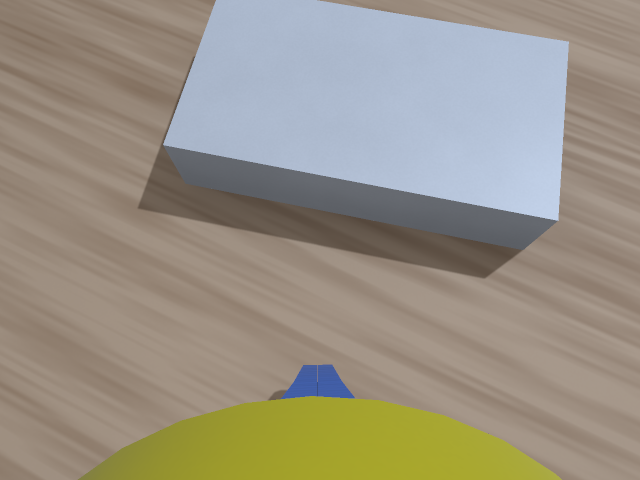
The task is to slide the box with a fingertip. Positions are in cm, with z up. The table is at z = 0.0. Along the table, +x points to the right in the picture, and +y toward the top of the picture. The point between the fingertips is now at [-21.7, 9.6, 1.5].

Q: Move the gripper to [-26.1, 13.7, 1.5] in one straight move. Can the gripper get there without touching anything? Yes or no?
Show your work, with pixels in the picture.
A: Path of the gripper's tip: [317, 373] to [186, 246]
Height above the table: 1.5 cm to 1.5 cm
Nothing is in the way.
Answer: Yes
